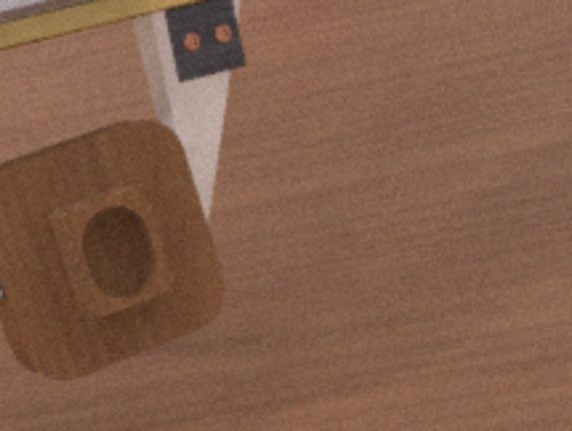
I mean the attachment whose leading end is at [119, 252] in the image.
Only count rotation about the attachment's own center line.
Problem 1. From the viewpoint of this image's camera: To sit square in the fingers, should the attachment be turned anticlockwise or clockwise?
Clockwise
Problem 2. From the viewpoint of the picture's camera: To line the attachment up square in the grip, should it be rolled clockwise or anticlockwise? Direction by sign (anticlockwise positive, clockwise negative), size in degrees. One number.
-5
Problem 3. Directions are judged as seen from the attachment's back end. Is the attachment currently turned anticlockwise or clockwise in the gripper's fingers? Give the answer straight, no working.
Clockwise
